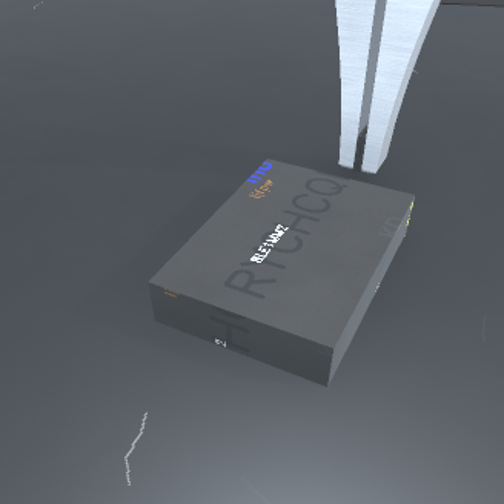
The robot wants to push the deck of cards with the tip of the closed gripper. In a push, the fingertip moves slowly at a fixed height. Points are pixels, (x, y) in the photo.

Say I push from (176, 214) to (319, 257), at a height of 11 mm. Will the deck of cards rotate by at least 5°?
No
